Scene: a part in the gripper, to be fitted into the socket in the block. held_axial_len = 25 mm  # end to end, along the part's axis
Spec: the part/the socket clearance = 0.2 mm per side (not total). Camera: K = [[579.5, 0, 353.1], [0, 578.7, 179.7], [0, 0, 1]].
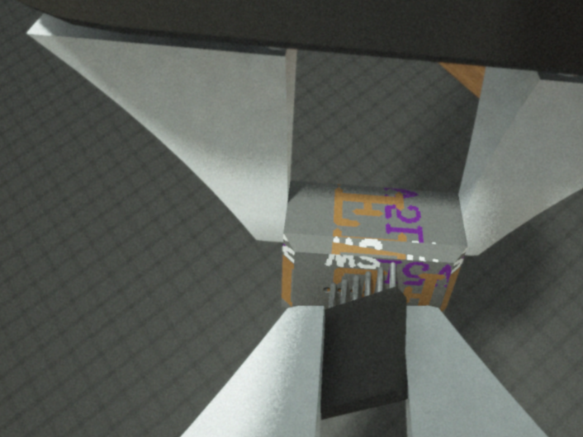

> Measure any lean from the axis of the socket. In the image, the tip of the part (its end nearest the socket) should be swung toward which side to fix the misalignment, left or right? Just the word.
left
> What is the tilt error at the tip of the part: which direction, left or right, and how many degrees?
Right, 3°
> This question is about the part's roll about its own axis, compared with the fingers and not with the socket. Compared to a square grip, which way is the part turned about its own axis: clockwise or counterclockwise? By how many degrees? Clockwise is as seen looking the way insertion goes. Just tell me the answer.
counterclockwise, 31°
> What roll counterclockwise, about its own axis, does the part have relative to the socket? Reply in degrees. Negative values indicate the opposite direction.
+38
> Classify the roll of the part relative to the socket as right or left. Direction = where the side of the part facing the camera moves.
left
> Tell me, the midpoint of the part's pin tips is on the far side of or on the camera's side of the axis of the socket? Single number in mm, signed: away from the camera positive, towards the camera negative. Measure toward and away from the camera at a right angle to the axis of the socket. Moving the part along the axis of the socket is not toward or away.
-5.8
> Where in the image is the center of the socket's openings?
(360, 292)
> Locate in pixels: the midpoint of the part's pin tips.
(362, 274)
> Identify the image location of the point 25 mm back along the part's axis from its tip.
(354, 406)
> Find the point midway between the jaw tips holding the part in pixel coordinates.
(362, 311)
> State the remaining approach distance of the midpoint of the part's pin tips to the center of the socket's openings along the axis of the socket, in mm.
0.5 mm
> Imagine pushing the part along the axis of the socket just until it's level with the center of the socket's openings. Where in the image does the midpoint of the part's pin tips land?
(362, 272)
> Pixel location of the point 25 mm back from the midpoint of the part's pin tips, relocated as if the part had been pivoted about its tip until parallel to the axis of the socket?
(363, 406)
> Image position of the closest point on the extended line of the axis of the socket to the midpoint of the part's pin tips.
(360, 294)
